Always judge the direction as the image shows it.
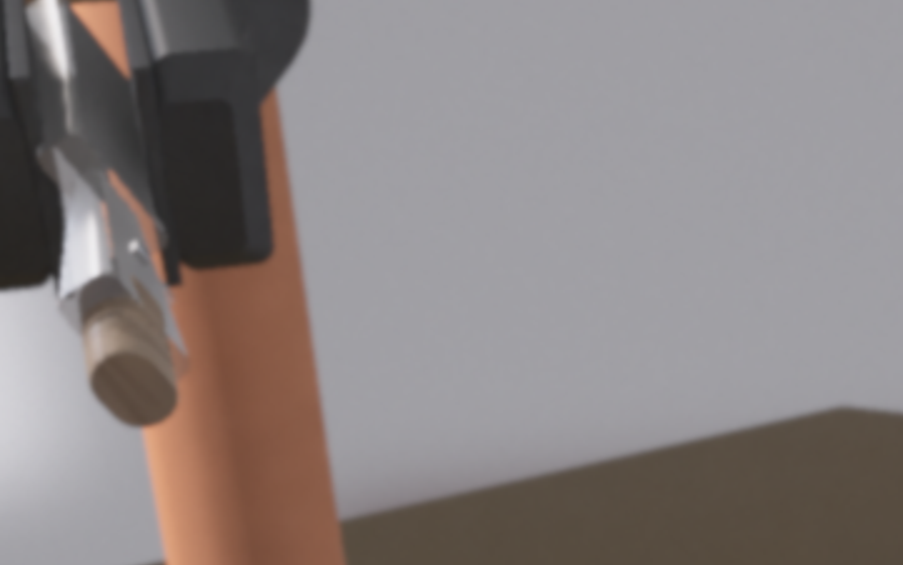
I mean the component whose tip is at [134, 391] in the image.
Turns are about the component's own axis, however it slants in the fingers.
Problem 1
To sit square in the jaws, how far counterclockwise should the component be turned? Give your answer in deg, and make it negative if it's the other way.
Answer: -29.1
